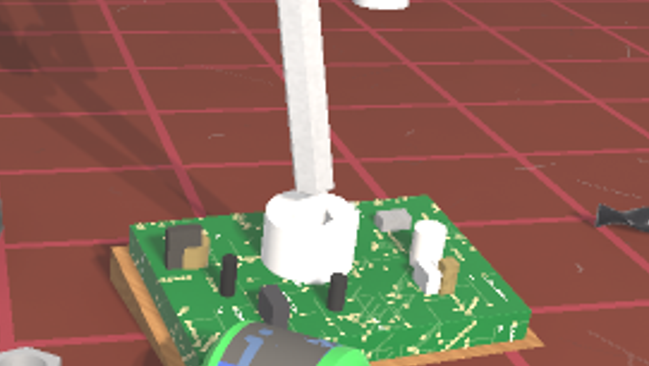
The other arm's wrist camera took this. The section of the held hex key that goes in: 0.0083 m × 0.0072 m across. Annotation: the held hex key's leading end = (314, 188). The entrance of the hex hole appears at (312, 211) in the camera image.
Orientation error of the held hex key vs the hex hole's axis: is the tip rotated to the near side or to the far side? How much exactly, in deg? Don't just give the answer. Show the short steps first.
If it were straight, the held hex key would be seen about 62° from end-on
It's seen about 66° from end-on
Its tail end leans 66 - 62 = 4° to the far side, so its tip points to the near side
Final answer: Near side, 4 deg
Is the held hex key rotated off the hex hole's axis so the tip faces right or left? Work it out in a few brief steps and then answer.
Tip at (314, 188)
30 mm back along its center line: (301, 40)
If it were straight, that would be at (332, 44)
The difference has a component of 31.7 px left
At about 5.43 px/mm, that's 31.7 / 5.43 = 5.8 mm
Its tail end leans asin(5.8 / 30) = 11° that way, so its tip points right
Final answer: Right
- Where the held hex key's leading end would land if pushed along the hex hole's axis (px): (311, 209)
